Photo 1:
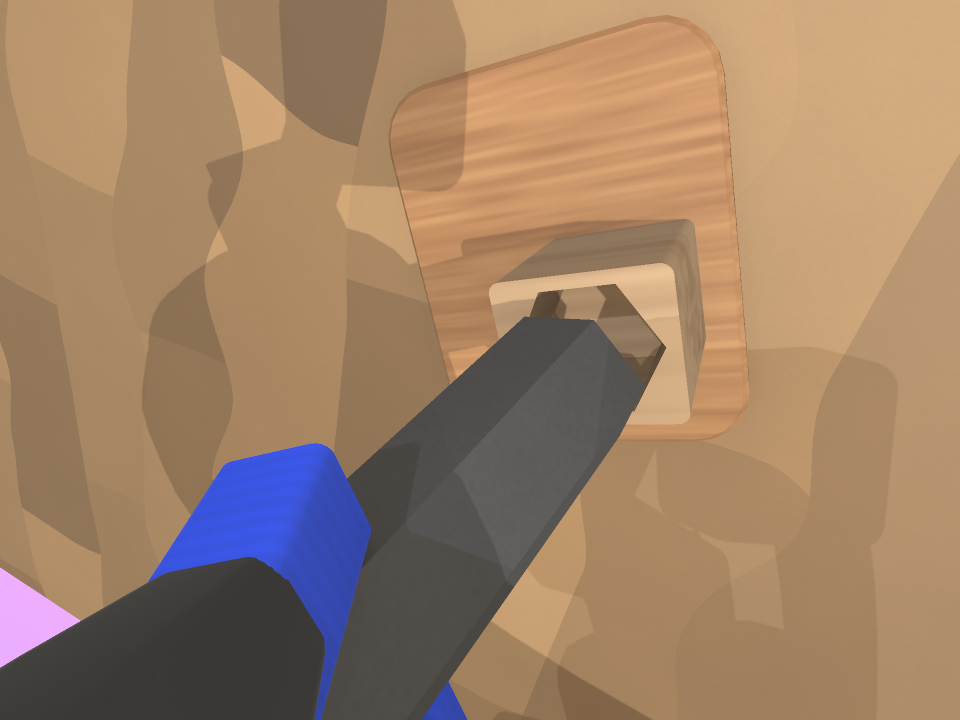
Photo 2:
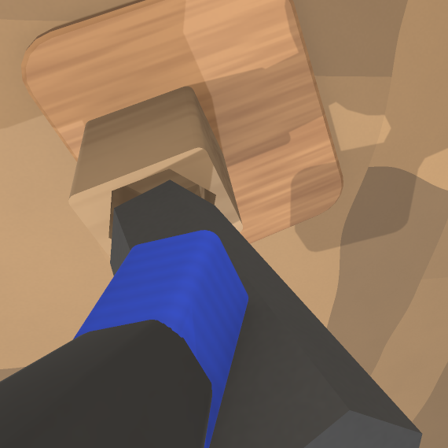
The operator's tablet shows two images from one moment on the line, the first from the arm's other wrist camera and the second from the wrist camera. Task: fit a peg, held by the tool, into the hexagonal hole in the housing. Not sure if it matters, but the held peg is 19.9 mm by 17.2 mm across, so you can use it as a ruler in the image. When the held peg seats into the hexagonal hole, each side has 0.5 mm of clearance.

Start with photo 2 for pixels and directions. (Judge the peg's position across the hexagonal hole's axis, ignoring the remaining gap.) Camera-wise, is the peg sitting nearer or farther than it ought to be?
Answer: nearer

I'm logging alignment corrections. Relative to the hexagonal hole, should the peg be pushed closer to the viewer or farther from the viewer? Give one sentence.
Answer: It should be pushed farther from the viewer.

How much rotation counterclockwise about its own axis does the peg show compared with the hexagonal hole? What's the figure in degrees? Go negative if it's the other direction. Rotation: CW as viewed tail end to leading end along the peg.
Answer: -1.1

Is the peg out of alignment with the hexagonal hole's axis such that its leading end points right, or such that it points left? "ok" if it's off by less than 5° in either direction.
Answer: left

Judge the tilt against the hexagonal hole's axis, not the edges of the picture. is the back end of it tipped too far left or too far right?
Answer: right

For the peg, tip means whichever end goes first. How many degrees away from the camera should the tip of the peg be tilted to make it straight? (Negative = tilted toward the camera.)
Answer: -14.5°
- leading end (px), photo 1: x=572, y=376
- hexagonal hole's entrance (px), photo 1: x=586, y=352
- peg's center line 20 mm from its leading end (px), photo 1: x=483, y=478
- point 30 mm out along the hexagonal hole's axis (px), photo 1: x=510, y=471
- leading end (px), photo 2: x=164, y=233
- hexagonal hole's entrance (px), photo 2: x=163, y=215
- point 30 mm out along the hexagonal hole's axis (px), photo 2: x=170, y=345
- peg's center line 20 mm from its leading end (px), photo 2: x=195, y=286
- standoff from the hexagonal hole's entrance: 0.63 cm
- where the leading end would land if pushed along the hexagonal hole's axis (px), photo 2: x=163, y=211
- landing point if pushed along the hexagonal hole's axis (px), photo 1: x=584, y=358
